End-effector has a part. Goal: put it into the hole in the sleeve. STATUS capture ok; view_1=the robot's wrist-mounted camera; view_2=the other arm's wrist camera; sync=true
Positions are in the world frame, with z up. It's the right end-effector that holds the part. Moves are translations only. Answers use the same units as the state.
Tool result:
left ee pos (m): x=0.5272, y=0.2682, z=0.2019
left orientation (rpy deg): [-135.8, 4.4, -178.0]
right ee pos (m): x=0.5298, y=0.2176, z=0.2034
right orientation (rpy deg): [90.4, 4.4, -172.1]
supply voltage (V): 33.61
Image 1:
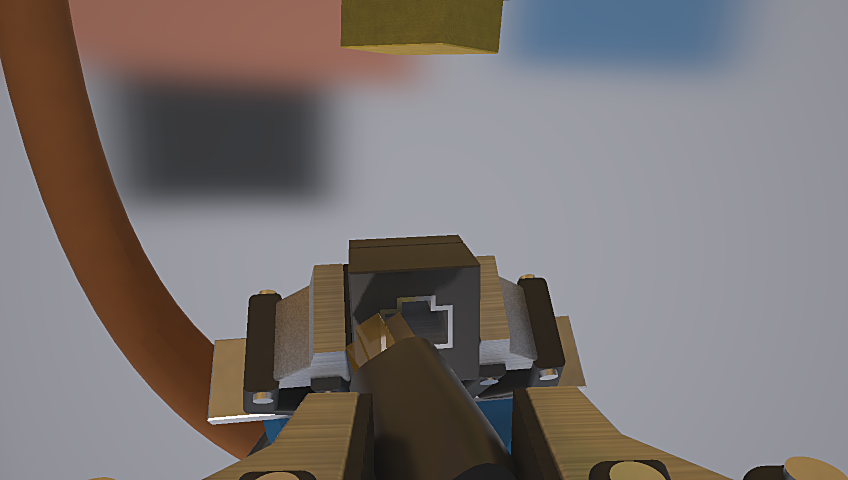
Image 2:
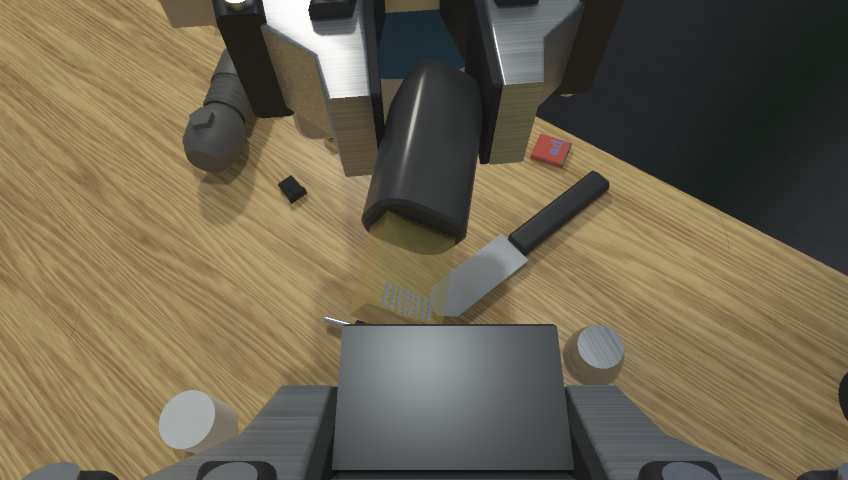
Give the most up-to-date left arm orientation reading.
[-135.8, 4.4, -178.0]
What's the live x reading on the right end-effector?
0.5298
